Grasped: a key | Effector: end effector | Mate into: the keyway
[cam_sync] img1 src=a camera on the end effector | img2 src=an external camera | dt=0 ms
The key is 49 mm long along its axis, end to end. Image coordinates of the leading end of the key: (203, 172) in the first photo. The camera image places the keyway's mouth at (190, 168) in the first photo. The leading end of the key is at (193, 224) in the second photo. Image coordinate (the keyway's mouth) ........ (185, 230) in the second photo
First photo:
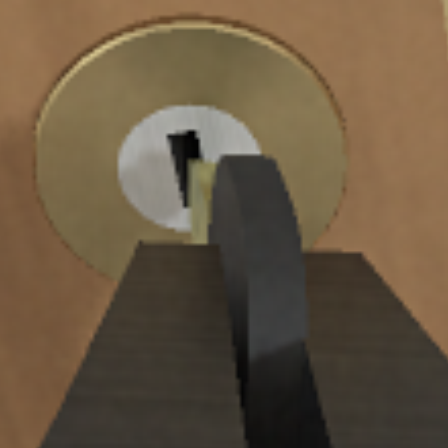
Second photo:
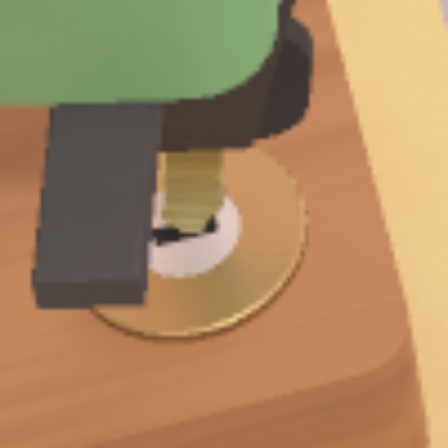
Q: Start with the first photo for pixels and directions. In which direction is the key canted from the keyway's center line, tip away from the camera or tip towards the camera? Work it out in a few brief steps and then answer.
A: If it were straight, the key would be seen about 30° from end-on
It's seen about 21° from end-on
Its tail end leans 30 - 21 = 9° towards the camera, so its tip points away from the camera
Answer: Away

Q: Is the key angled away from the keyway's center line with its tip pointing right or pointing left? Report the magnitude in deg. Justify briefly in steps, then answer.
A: Tip at (203, 172)
30 mm back along its center line: (237, 317)
If it were straight, that would be at (208, 375)
The difference has a component of 29.4 px right
At about 13.46 px/mm, that's 29.4 / 13.46 = 2.2 mm
Its tail end leans asin(2.2 / 30) = 4° that way, so its tip points left
Answer: Left, 4 degrees

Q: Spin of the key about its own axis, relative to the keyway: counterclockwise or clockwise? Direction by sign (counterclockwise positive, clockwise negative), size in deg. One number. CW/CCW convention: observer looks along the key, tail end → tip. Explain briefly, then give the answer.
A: Across its tip, its midline runs from (189, 171) to (216, 172)
Matched to the keyway, that would run from (189, 174) to (216, 169)
So it's rolled about 15° clockwise
Answer: -15

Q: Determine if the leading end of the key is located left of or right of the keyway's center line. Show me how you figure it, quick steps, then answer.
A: Tip at (203, 172), keyway at (190, 168)
Gap along the axis ≈ 2.9 mm
Pushed straight in, it lands at (202, 156)
Its miss has a component of 12.7 px right
Scale that way ≈ 10.35 px/mm
Offset = 12.7 / 10.35 = 1.2 mm
Answer: Right

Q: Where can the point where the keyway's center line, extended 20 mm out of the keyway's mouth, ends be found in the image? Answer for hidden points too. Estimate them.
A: (191, 289)

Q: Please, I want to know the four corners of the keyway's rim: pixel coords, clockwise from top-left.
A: (166, 134), (196, 129), (213, 202), (184, 207)

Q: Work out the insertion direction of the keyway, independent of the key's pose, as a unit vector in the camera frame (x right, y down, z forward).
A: [0.02, -0.42, 0.91]

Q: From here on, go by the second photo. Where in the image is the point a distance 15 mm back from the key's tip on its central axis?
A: (198, 161)

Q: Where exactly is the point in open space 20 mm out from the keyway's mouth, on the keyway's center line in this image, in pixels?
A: (165, 138)

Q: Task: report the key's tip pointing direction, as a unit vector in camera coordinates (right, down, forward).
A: [-0.14, 0.67, 0.73]

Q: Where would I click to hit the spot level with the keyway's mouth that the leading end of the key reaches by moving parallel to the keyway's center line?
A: (195, 237)

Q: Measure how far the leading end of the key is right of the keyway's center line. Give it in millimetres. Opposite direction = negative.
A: 1.1
